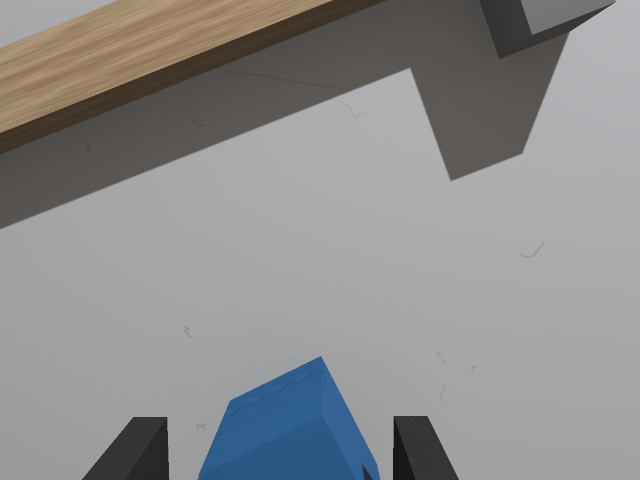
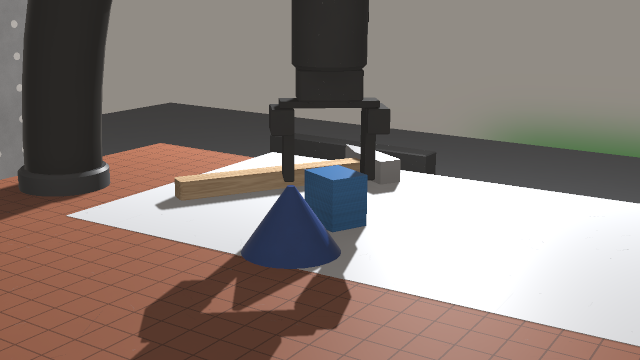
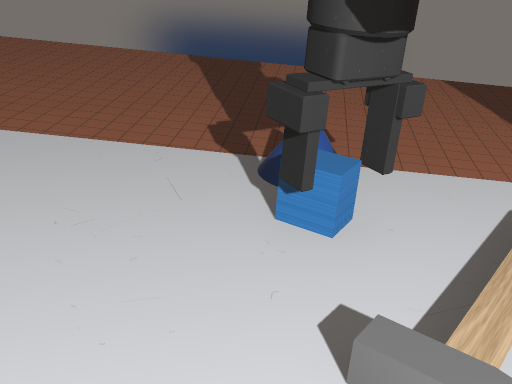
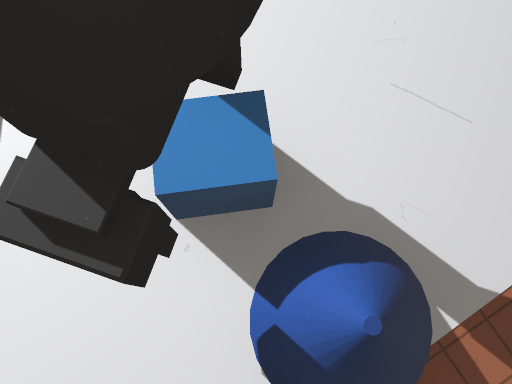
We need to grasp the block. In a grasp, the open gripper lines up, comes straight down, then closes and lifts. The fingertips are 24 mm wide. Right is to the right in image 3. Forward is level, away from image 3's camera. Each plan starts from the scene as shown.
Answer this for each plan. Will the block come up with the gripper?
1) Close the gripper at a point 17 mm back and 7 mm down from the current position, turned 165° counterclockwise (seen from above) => No
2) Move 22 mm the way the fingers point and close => Yes
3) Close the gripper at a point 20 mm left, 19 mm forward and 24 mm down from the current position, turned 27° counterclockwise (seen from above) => Yes
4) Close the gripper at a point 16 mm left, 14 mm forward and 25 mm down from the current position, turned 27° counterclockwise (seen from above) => Yes
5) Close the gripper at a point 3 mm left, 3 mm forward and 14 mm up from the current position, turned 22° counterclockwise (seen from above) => No
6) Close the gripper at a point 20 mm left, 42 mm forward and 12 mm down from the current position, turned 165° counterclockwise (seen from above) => No
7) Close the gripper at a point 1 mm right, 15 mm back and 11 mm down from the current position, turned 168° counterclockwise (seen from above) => No
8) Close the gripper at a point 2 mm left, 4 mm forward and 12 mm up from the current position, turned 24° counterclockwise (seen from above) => No
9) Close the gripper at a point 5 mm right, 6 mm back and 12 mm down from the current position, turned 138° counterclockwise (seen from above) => No
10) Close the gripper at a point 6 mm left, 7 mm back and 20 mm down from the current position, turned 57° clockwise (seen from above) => No
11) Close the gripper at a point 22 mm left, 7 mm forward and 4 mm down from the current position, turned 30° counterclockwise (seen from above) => Yes
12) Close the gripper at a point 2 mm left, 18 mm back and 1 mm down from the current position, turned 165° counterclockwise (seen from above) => No
